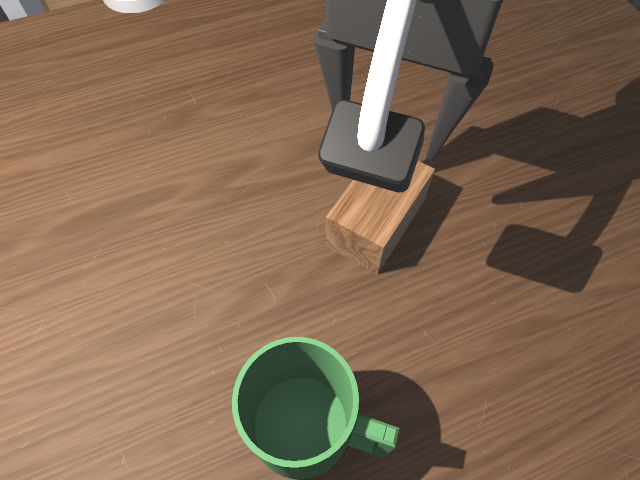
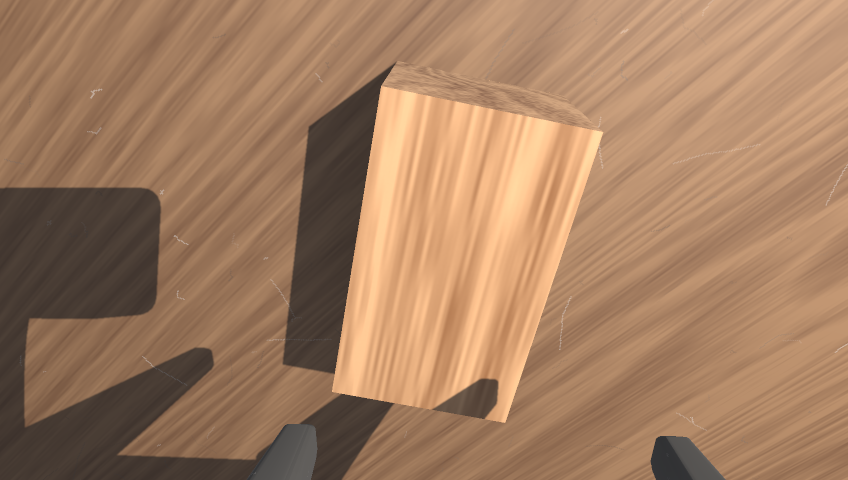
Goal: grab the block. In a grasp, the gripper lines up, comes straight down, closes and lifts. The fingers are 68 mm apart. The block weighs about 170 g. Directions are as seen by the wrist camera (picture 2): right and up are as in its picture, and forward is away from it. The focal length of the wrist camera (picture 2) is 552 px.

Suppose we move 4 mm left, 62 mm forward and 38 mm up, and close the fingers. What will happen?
It's held firmly, and lifts cleanly.

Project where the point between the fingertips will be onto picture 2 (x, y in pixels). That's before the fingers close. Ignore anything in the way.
(450, 250)

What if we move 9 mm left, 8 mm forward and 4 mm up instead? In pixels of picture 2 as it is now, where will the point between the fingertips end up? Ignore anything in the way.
(436, 412)

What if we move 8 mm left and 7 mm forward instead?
(441, 432)

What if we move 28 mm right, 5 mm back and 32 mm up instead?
(631, 287)

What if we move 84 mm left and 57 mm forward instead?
(187, 375)
